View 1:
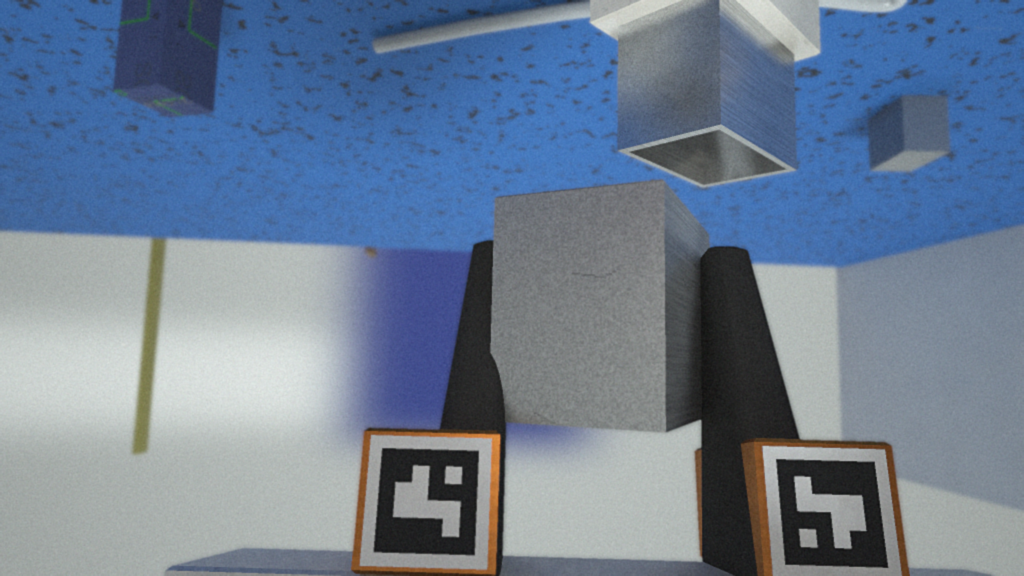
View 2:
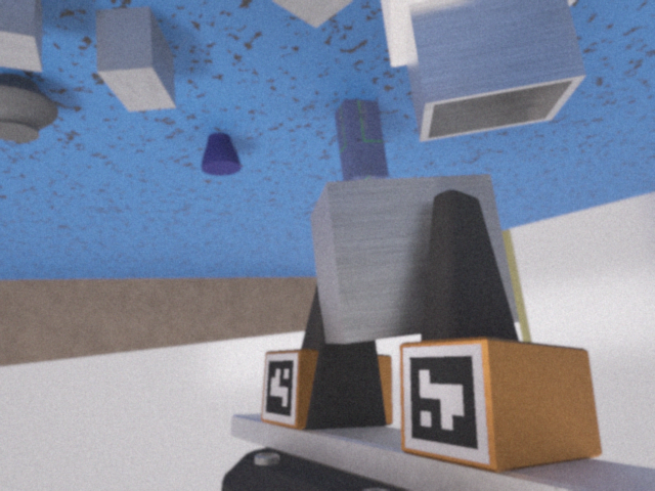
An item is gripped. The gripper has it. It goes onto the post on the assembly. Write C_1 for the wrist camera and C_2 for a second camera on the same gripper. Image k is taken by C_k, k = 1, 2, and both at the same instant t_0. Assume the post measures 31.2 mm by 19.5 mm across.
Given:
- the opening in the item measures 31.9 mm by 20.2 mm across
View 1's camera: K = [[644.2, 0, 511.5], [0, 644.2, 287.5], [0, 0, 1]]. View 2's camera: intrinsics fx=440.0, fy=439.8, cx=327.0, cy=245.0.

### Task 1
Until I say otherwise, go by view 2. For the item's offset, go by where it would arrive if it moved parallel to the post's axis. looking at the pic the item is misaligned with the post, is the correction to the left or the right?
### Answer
to the right
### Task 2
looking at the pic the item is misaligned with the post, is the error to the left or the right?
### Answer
to the left
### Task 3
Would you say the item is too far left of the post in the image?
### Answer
Yes
